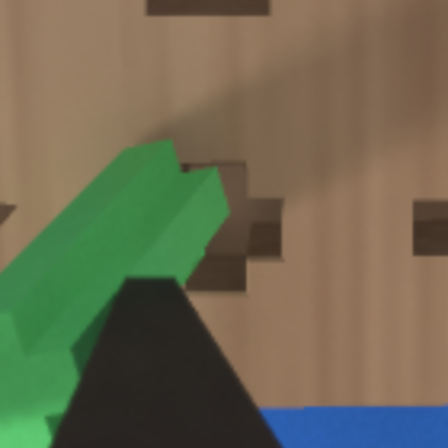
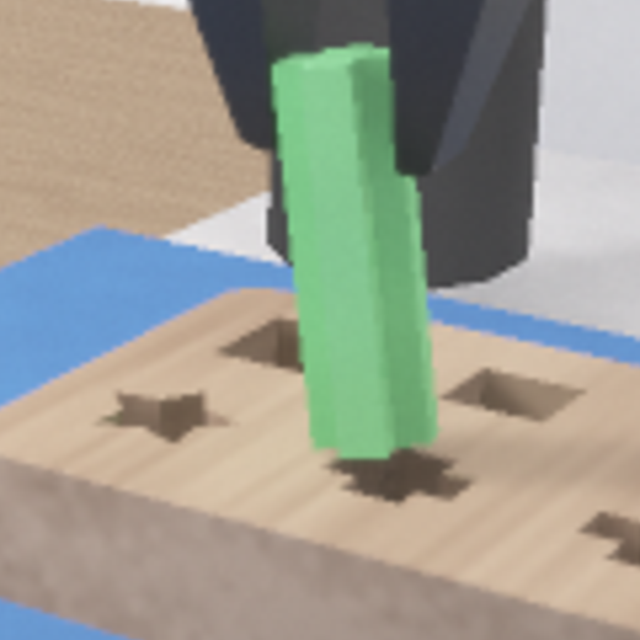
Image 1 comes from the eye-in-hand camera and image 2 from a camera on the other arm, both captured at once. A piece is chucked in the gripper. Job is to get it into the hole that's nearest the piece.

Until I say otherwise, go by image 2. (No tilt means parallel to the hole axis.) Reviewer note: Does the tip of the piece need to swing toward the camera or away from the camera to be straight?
The tip needs to swing 4° away from the camera.

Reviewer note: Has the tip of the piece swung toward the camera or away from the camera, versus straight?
The tip has swung 4° toward the camera.

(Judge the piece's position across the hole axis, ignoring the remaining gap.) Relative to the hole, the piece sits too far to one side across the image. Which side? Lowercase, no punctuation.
left

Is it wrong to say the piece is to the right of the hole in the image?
Yes

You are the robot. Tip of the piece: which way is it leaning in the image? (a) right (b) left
a

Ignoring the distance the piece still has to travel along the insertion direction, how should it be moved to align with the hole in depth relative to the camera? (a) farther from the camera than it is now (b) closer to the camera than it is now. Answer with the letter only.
b

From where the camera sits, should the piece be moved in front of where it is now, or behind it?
in front
